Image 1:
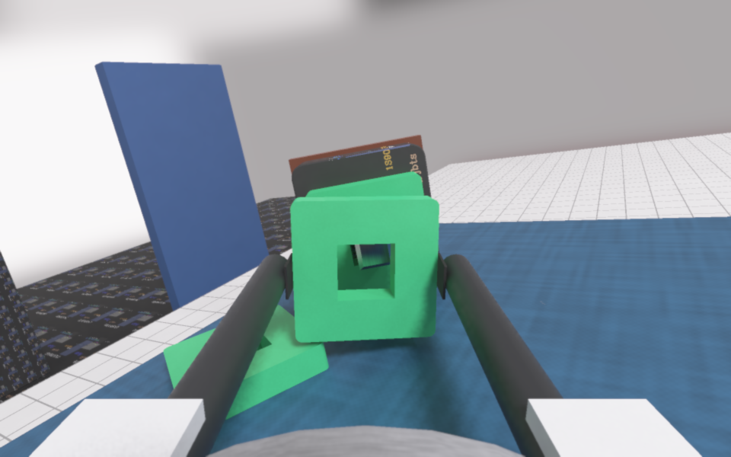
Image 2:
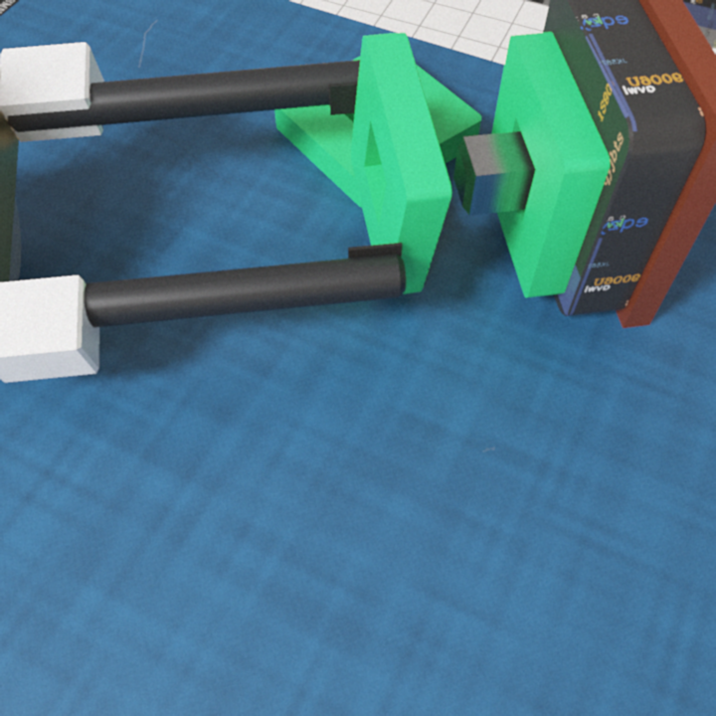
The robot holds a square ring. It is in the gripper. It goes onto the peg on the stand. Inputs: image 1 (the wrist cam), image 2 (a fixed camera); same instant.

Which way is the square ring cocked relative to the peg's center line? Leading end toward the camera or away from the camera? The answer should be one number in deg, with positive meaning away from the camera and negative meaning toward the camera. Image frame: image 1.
2

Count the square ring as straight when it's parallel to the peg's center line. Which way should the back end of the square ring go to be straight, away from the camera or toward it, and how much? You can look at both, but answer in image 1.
Away from the camera, 2 degrees.

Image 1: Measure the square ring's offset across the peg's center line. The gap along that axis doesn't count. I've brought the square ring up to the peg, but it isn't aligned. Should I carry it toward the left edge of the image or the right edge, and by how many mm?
The right edge, 5.5 mm

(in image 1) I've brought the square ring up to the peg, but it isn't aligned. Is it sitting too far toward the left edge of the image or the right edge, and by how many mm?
The left edge, 5.5 mm

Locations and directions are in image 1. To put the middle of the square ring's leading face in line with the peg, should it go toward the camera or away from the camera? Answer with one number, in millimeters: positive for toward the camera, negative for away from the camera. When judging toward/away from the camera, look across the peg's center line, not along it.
0.4

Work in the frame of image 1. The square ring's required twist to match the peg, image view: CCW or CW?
CCW

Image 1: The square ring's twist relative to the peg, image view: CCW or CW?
CW

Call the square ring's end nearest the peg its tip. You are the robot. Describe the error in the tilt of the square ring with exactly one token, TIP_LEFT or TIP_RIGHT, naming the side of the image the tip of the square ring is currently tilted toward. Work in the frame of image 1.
TIP_LEFT

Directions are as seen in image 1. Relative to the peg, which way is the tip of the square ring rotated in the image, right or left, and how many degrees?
Left, 3 degrees
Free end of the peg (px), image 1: (374, 251)
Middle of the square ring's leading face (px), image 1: (363, 263)
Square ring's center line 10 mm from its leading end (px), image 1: (365, 270)
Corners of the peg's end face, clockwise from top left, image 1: (358, 240), (385, 235), (390, 261), (363, 266)
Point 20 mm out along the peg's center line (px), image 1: (377, 266)
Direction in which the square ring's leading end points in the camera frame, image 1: [-0.09, -0.19, 0.98]
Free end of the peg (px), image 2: (460, 177)
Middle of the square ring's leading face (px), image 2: (413, 169)
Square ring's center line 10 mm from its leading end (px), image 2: (381, 173)
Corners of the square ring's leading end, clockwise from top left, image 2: (405, 27), (453, 192), (421, 294), (384, 152)
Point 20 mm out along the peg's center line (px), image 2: (394, 184)
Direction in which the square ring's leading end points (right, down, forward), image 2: [0.98, -0.15, 0.15]
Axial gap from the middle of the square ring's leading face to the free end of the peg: 13.1 mm
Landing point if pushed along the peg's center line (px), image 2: (456, 165)
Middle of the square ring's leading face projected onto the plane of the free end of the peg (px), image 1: (362, 254)
